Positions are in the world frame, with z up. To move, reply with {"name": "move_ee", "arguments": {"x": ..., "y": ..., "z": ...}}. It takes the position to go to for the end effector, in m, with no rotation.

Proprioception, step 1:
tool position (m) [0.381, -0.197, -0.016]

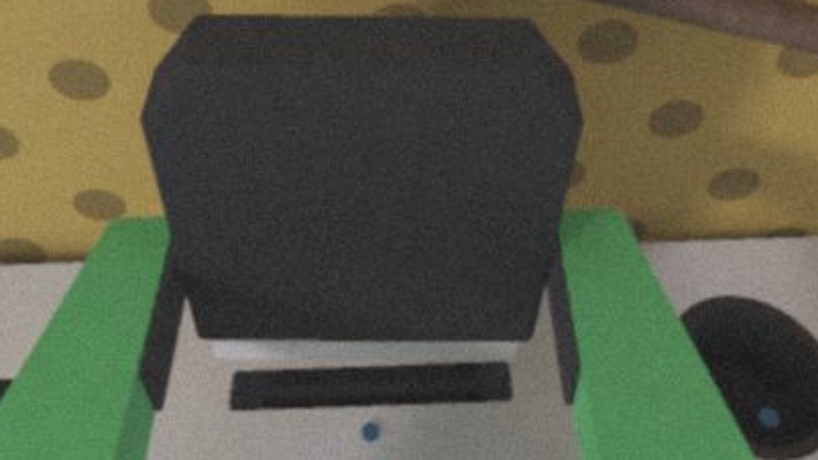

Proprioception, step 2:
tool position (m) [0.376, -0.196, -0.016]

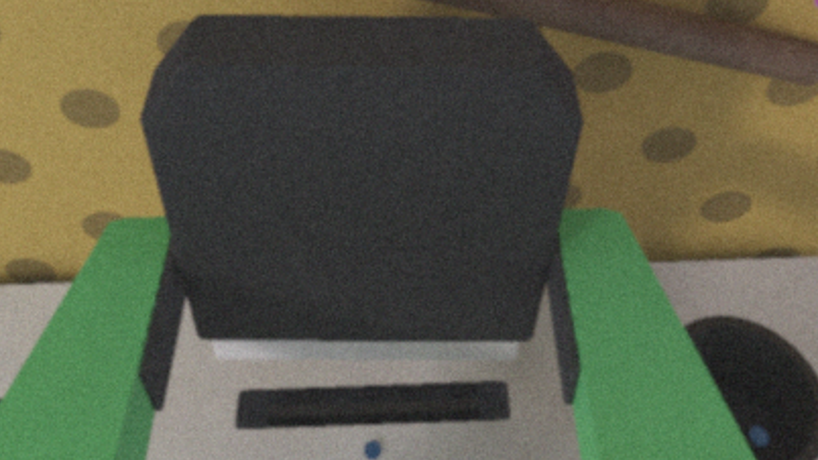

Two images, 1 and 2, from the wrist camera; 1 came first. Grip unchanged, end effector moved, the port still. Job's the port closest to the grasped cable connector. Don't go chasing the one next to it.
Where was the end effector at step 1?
[0.381, -0.197, -0.016]
